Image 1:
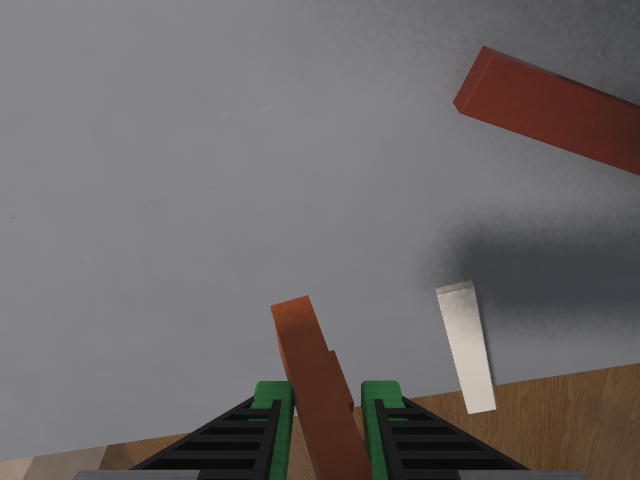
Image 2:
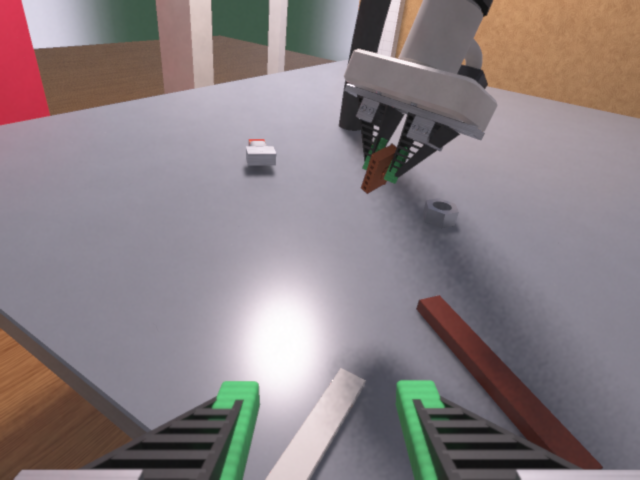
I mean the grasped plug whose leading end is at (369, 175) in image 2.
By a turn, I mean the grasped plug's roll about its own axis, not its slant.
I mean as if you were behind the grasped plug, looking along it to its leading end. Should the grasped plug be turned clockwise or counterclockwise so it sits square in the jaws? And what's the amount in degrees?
Clockwise, 19°
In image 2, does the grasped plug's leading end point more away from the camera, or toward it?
Toward
